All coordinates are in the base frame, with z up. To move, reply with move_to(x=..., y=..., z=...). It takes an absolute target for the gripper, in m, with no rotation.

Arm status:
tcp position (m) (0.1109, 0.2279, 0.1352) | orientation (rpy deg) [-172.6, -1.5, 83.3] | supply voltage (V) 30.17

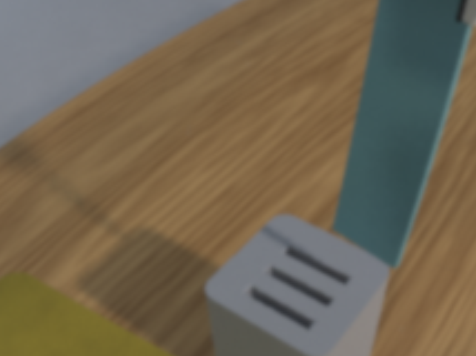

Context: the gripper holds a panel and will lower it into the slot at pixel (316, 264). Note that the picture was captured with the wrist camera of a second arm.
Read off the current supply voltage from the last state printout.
30.17 V
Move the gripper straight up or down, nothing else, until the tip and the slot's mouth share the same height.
move_to(x=0.1109, y=0.2279, z=0.1200)
